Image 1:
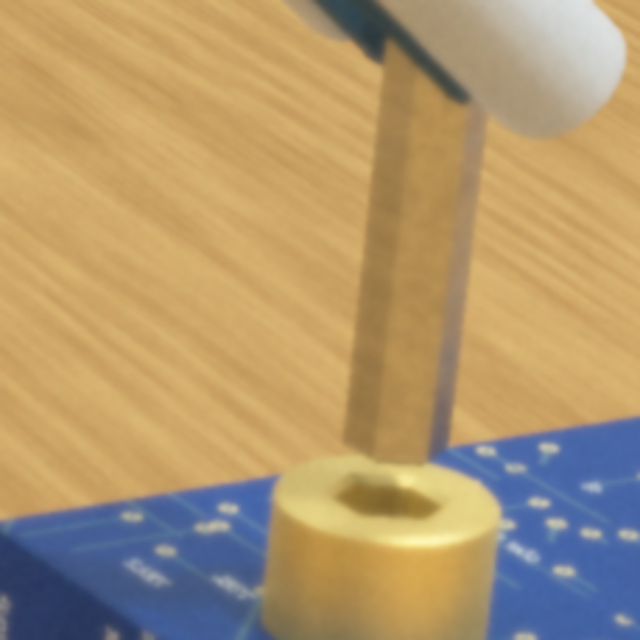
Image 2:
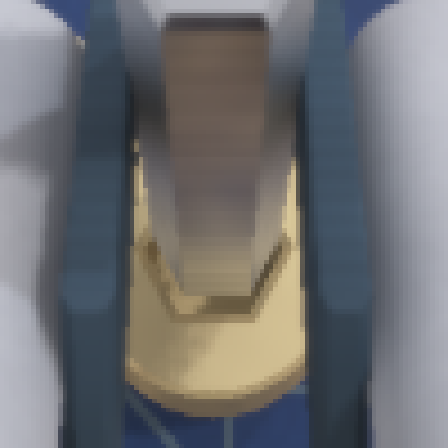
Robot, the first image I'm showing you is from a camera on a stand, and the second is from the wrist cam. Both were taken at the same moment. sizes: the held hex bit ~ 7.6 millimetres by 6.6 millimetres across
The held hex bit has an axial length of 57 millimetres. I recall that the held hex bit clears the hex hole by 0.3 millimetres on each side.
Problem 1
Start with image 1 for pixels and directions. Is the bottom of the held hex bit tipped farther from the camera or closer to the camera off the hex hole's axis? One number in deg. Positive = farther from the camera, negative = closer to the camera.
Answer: 0
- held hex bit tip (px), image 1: x=395, y=450
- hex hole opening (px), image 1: x=387, y=495
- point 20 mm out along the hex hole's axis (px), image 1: x=417, y=231
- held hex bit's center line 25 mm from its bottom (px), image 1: x=433, y=115
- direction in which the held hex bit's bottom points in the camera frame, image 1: [-0.08, 0.91, 0.41]
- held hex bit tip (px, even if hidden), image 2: x=216, y=235
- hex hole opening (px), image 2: x=214, y=247
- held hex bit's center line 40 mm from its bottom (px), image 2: x=215, y=59
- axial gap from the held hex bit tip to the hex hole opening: 3.6 mm
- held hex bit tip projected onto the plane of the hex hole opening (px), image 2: x=216, y=246
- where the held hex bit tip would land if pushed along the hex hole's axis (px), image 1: x=389, y=496
